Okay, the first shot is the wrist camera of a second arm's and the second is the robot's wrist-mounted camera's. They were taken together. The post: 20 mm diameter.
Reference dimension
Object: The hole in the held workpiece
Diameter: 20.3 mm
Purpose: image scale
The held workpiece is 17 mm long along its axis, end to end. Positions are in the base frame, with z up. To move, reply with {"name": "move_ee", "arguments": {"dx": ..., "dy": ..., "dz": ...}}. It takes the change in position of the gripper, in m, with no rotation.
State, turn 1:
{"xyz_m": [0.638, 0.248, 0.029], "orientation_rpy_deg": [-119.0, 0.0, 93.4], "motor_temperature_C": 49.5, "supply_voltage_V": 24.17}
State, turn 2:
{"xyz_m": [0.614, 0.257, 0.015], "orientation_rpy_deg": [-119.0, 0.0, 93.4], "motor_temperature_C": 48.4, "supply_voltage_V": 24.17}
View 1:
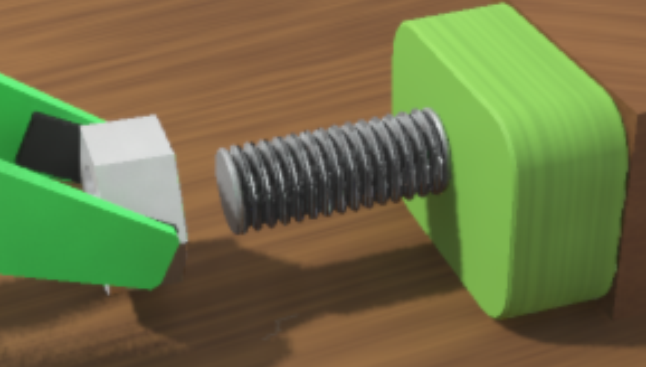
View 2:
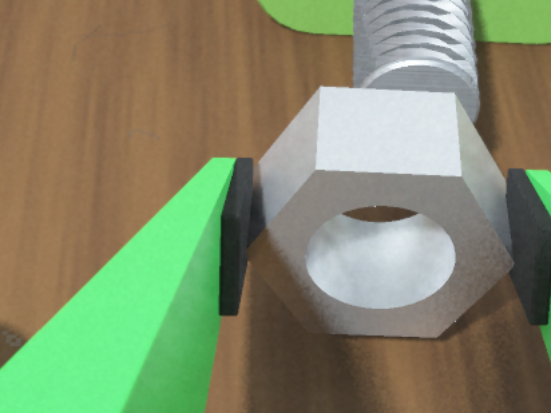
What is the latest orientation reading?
[-119.0, 0.0, 93.4]

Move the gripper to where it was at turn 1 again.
{"name": "move_ee", "arguments": {"dx": 0.024, "dy": -0.009, "dz": 0.014}}
